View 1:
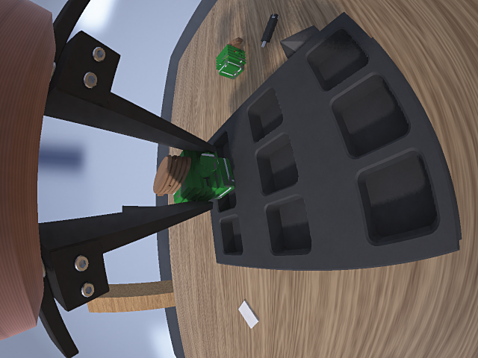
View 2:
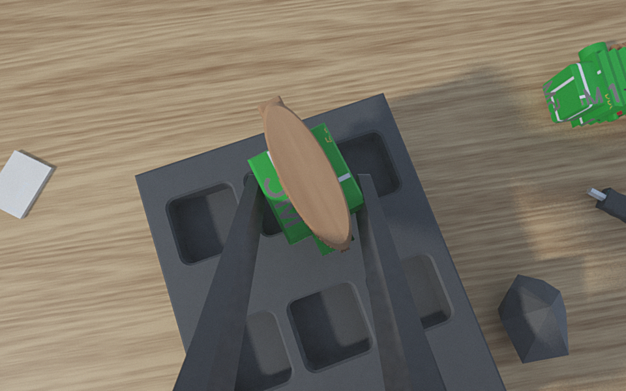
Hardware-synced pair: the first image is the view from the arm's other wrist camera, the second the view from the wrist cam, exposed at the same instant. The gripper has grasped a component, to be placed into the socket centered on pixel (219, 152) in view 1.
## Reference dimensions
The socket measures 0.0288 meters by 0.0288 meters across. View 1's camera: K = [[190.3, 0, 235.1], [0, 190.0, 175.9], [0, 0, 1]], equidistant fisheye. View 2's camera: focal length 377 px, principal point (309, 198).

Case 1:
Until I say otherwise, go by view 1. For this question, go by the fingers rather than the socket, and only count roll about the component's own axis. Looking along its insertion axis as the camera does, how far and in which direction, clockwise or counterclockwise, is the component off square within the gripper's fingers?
It's 27° counterclockwise off square in the fingers.
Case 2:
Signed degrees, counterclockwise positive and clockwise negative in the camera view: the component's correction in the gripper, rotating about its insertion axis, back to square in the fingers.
-27°
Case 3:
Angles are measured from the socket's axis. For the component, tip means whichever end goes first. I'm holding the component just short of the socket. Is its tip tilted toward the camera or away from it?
Away from the camera.
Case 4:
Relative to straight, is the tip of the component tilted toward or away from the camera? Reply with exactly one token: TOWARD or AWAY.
AWAY
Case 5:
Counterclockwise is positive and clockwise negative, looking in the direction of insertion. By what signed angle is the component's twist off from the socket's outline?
+7°
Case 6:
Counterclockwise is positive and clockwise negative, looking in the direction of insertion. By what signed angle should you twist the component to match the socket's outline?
-7°
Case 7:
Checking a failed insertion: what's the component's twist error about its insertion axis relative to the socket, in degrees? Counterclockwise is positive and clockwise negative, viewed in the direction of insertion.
7°
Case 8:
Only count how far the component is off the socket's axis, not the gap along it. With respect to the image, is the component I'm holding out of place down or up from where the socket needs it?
down
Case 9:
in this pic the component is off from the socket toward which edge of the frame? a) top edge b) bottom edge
b
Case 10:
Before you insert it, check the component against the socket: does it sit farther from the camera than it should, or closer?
Closer
